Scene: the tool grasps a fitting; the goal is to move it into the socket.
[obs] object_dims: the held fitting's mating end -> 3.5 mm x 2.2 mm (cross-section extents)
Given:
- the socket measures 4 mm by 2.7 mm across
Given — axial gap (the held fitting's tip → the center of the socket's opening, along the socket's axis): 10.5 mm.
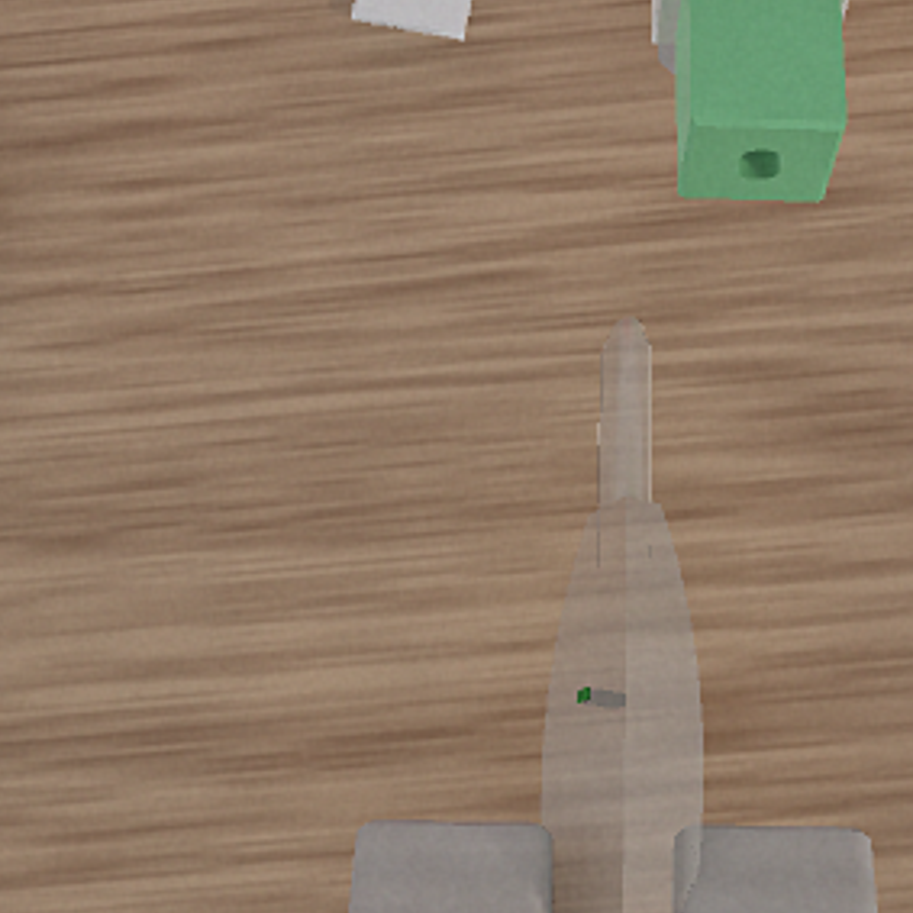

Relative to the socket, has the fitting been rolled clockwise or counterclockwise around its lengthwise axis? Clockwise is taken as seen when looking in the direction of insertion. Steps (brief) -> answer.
Across its tip, its midline runs from [617, 320] to [634, 325]
Matched to the socket, that would run from [616, 322] to [636, 323]
So it's rolled about 29° clockwise
Final answer: clockwise

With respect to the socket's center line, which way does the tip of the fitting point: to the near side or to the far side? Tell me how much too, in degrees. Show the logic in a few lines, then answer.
If it were straight, the fitting would be seen about 68° from end-on
It's seen about 68° from end-on
Its tail end leans 68 - 68 = 0°
Final answer: 0°

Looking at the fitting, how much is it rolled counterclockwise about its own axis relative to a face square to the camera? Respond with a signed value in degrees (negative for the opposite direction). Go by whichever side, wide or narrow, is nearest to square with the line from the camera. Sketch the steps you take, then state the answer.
Across its tip, its midline runs from [617, 320] to [634, 325]
Square to the camera, that would run from [616, 322] to [636, 323]
So it's rolled about 32° clockwise
Final answer: -32

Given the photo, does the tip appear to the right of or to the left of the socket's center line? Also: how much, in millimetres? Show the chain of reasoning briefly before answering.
Tip at [626, 323], socket at [759, 165]
Gap along the axis ≈ 10.5 mm
Pushed straight in, it lands at [627, 159]
Its miss has a component of 132.4 px left
Scale that way ≈ 16.69 px/mm
Offset = 132.4 / 16.69 = 7.9 mm
Final answer: left, 7.9 mm

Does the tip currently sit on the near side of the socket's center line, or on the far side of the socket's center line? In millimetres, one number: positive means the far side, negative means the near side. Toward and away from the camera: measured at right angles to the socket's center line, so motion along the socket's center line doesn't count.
-1.0

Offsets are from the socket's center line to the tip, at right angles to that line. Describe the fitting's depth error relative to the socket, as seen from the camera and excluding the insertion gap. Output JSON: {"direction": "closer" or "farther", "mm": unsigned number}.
{"direction": "closer", "mm": 1.0}
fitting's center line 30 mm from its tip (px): [619, 886]
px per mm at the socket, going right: 16.7
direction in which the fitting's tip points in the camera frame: [0.02, -0.85, 0.52]
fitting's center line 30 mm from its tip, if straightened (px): [623, 886]
